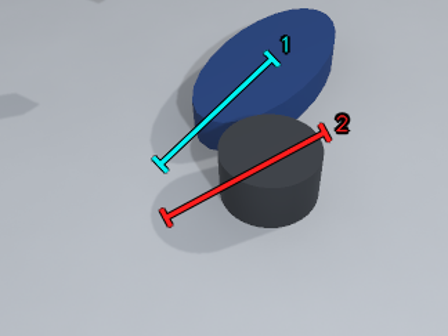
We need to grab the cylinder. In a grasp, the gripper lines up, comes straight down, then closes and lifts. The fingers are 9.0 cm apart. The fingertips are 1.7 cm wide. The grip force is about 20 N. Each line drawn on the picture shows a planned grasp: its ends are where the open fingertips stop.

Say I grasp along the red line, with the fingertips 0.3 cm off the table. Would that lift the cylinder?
Yes
